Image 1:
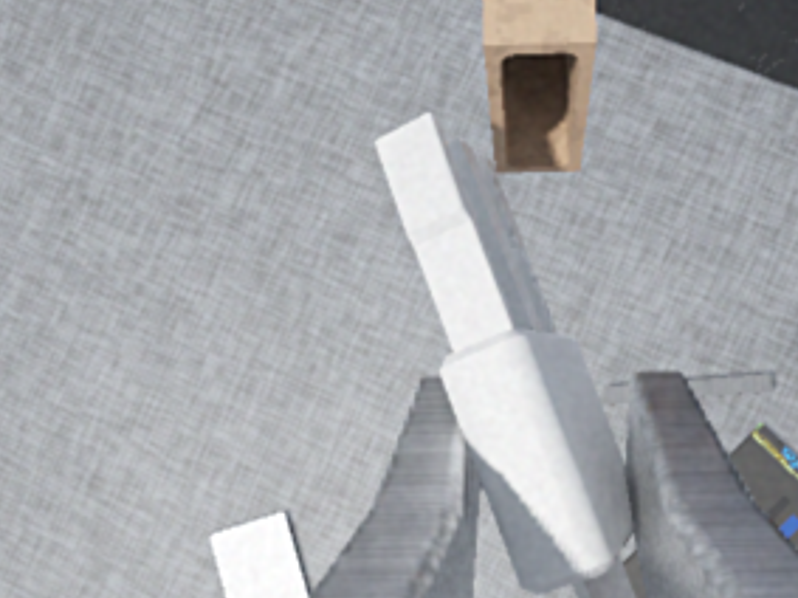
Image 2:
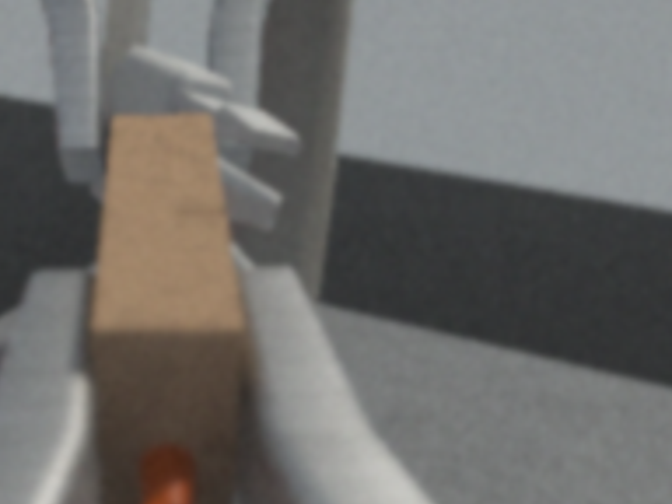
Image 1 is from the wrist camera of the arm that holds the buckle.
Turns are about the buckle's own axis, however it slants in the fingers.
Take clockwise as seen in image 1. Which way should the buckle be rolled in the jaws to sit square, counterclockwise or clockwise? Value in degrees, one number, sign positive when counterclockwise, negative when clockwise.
-17
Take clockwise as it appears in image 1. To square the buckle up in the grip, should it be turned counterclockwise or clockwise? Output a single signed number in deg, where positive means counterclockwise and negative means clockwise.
-17
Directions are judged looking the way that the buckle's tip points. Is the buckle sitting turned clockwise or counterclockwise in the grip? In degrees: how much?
17 degrees counterclockwise
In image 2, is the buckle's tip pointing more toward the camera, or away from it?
Toward
